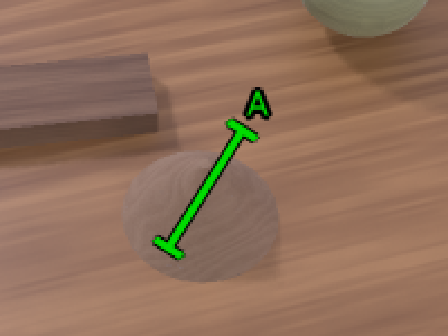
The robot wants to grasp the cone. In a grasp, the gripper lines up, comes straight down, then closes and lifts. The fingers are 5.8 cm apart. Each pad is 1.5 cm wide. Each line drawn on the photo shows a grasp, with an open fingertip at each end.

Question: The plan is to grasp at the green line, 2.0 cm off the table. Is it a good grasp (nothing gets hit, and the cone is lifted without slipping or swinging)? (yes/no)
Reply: no
